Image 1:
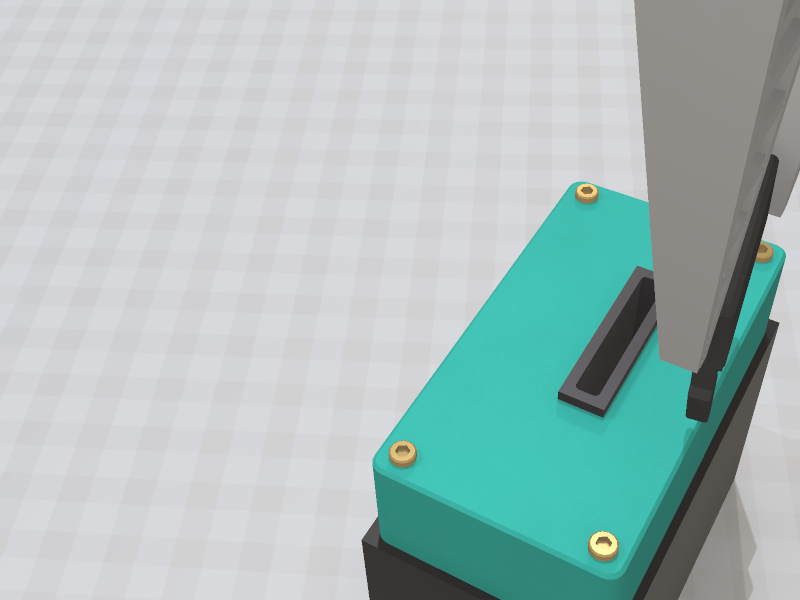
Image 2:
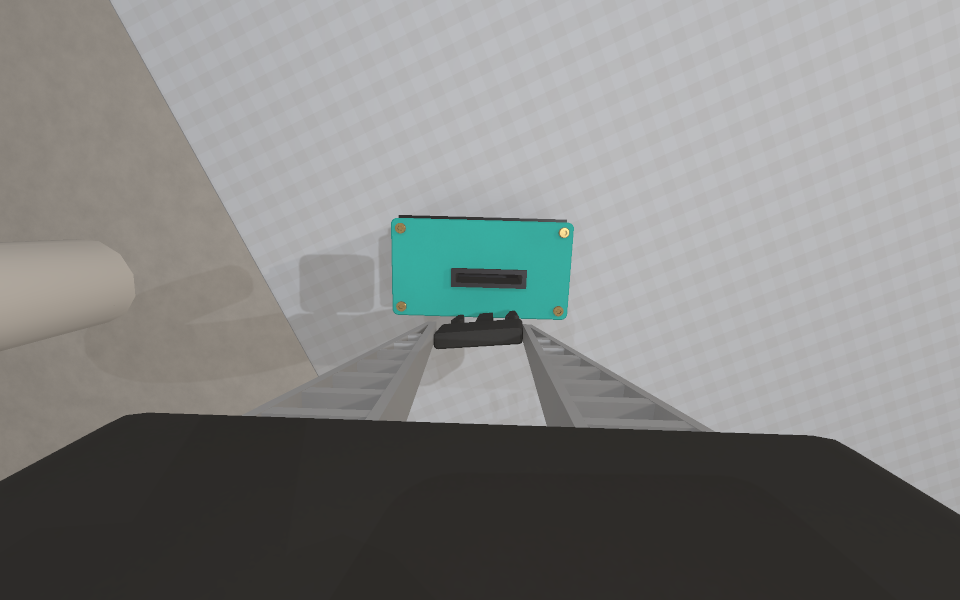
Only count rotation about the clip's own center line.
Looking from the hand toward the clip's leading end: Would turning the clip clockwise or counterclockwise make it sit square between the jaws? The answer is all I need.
clockwise
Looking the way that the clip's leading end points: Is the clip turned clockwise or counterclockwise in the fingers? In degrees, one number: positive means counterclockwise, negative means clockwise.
+7.9
